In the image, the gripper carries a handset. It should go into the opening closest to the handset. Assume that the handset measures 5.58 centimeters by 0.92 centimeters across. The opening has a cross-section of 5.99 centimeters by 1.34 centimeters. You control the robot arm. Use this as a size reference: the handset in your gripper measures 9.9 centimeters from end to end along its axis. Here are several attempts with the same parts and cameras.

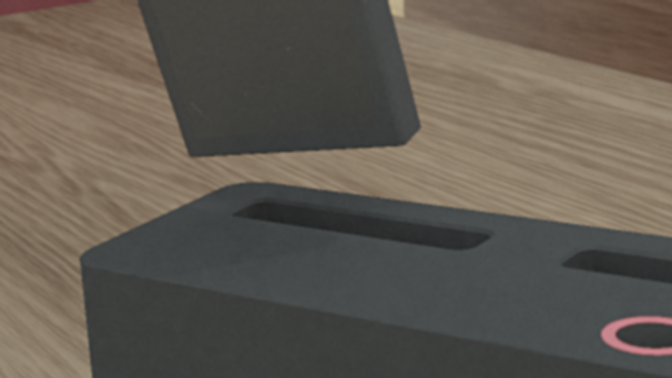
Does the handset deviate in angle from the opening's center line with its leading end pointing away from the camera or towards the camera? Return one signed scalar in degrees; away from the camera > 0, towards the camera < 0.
7

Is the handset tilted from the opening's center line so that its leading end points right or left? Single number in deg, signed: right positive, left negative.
13

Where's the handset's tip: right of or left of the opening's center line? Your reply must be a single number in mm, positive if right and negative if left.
-11.2

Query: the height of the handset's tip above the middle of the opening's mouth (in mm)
15.7 mm

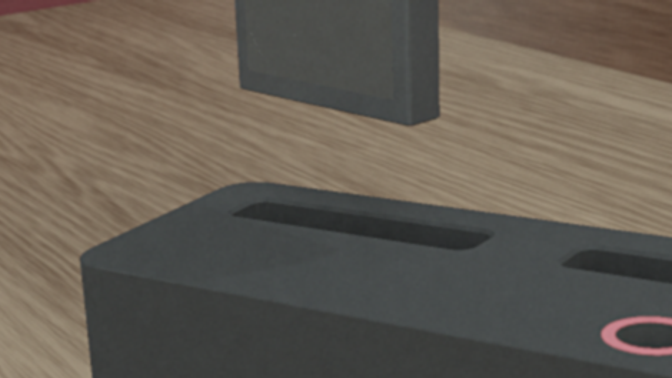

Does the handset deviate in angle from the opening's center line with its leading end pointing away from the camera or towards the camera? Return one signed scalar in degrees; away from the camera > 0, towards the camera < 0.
0

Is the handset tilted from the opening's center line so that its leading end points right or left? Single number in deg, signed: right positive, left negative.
0

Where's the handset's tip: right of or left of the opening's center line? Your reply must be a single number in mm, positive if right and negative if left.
-3.7

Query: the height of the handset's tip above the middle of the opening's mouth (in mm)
24.3 mm

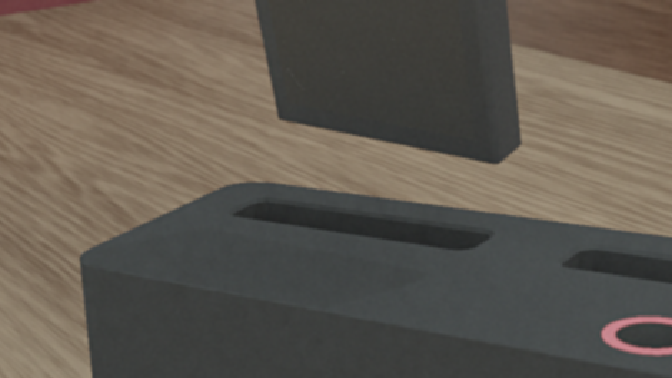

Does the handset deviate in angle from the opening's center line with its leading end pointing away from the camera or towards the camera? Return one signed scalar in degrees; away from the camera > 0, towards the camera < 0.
13

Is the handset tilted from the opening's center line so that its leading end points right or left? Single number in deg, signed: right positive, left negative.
7

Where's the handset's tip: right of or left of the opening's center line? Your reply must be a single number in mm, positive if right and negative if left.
8.4

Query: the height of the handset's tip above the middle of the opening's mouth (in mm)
22.5 mm

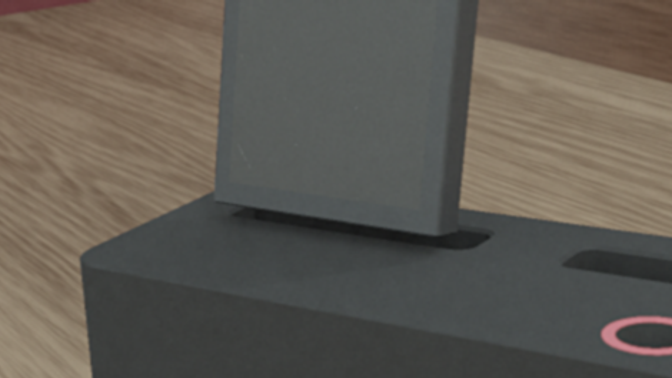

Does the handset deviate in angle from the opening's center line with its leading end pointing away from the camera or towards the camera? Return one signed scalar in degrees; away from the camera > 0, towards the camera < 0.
-9

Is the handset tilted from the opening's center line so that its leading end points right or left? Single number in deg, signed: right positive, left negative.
-6

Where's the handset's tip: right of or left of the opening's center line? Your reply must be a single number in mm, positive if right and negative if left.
-5.4

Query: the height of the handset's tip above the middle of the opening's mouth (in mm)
3.8 mm

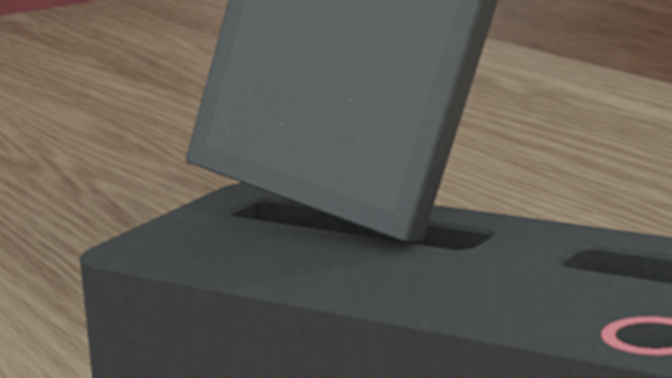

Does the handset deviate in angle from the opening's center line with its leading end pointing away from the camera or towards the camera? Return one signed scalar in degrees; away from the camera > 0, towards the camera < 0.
-9

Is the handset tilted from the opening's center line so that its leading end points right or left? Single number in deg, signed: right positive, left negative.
-19

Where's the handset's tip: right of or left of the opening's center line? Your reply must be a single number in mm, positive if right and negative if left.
-11.7

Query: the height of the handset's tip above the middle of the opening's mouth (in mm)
7.1 mm
